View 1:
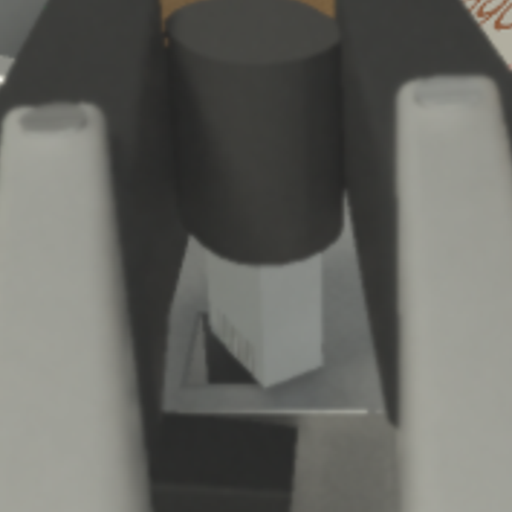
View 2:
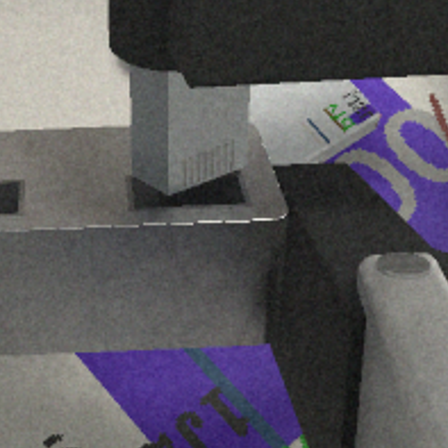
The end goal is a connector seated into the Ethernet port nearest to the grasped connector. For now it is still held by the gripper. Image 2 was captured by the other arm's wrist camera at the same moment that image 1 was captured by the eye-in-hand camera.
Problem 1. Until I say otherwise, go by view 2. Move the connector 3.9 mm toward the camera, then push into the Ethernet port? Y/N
No. Twist the connector 34 degrees clockwise, as seen from its rear end. Then make that move, and slide it straight in.

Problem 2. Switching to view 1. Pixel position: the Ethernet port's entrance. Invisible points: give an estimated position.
[228, 348]

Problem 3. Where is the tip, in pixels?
[265, 349]

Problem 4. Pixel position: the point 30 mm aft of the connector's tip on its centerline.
[254, 81]

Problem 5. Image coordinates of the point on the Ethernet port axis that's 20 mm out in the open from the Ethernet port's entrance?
[215, 176]

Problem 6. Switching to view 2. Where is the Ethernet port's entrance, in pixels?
[186, 190]

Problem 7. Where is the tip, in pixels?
[189, 172]

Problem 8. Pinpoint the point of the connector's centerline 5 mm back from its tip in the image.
[189, 132]

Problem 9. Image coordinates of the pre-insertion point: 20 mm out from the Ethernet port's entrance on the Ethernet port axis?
[190, 15]

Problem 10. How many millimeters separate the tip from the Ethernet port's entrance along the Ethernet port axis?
0.3 mm

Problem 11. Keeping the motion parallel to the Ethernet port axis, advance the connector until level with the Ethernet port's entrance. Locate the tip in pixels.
[189, 174]

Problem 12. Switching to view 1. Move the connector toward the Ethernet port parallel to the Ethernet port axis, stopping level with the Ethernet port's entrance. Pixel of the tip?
[265, 351]
